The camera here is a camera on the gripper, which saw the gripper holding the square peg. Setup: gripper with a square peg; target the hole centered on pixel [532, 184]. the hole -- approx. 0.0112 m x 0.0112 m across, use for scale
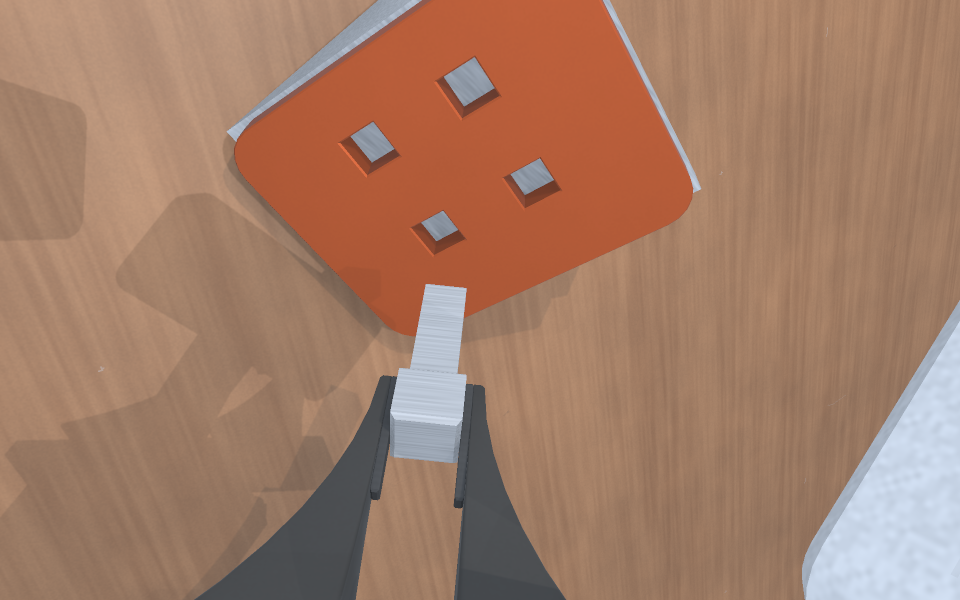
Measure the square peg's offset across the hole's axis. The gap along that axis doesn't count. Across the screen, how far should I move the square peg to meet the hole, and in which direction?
20.2 mm to the right
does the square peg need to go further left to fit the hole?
no
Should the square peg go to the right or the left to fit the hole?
It should go to the right.
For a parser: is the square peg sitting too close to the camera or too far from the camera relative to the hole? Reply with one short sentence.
It is too far from the camera.
